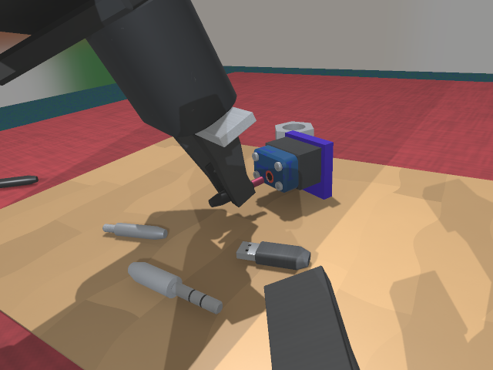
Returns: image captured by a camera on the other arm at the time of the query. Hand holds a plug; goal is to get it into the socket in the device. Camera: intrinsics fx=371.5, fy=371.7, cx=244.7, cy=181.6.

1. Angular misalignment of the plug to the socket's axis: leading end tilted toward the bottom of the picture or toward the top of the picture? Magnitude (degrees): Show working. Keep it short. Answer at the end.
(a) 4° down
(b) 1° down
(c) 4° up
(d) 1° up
Leading end at [262, 179]
30 mm back along its center line: [228, 195]
If it were straight, that would be at [227, 192]
The difference has a component of 3.4 px toward the bottom of the picture
At about 1.47 px/mm, that's 3.4 / 1.47 = 2.3 mm
Its rear end leans asin(2.3 / 30) = 4° that way, so its leading end points toward the top of the picture
Answer: c

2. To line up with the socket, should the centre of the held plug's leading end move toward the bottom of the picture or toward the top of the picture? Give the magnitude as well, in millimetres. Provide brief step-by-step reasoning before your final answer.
Leading end at [262, 179], socket at [269, 176]
Gap along the axis ≈ 5.9 mm
Pushed straight in, it lands at [269, 177]
Its miss has a component of 0.3 px toward the bottom of the picture
Scale that way ≈ 1.37 px/mm
Offset = 0.3 / 1.37 = 0.2 mm
Answer: up, 0.2 mm
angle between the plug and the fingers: 71°
